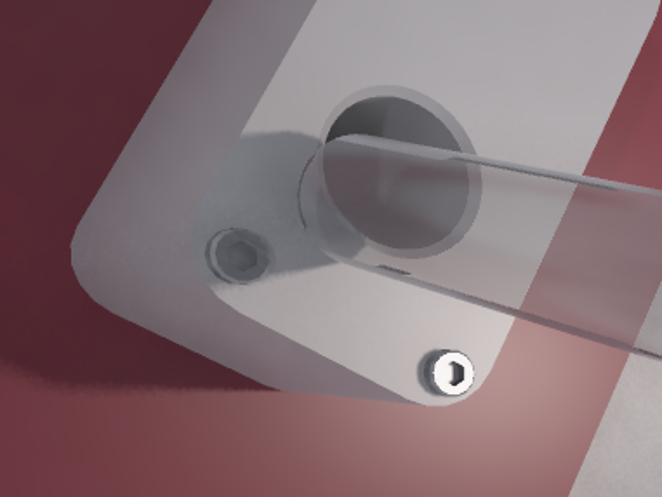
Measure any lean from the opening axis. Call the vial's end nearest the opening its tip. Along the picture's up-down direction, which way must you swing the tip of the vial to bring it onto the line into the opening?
Downward
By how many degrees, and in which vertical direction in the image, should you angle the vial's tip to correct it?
11° down
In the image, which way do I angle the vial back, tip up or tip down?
Tip down
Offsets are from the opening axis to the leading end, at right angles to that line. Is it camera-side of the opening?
Yes.
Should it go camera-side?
No.
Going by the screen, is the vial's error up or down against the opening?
The error is down on the screen.
